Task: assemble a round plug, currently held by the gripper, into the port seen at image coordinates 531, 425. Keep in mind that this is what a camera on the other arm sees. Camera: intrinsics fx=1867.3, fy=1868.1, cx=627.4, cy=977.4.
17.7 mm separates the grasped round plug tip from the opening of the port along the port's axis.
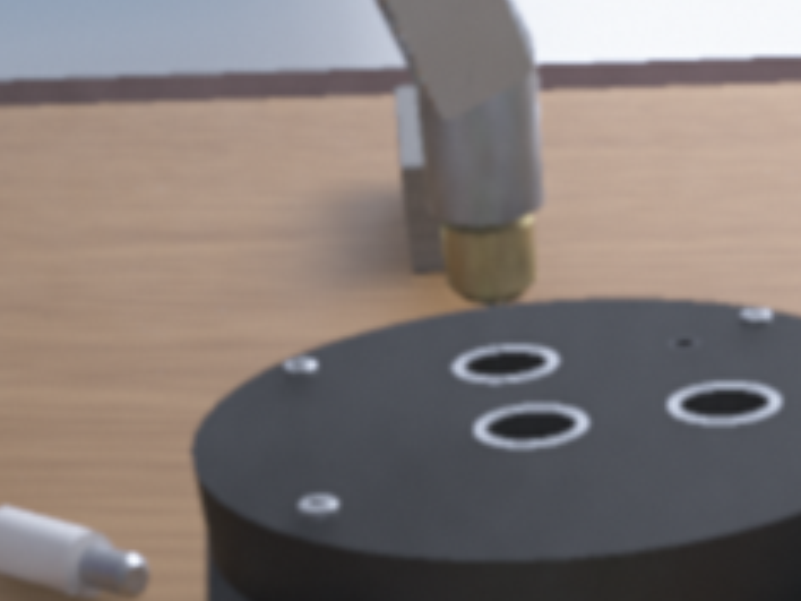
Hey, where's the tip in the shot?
(492, 292)
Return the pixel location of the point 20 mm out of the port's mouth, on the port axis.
(520, 299)
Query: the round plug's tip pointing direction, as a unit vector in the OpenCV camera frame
[0.03, 0.75, 0.66]
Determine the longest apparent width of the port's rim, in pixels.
94 px
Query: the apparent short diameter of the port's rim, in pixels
33 px
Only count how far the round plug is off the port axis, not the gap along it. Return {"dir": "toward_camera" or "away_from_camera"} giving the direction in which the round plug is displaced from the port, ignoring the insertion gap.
{"dir": "away_from_camera"}
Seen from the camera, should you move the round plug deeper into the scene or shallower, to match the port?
Shallower
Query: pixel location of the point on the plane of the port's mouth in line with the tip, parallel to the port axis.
(503, 400)
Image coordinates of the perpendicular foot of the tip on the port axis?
(521, 314)
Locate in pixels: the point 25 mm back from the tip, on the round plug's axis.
(479, 130)
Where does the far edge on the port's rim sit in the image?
(529, 409)
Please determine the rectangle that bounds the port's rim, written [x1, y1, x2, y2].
[484, 409, 578, 442]
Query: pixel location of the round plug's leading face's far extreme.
(492, 281)
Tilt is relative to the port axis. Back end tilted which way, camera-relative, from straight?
Toward the camera.
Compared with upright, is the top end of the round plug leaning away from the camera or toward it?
toward
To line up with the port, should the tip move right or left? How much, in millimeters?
right, 4.3 mm
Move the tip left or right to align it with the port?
right
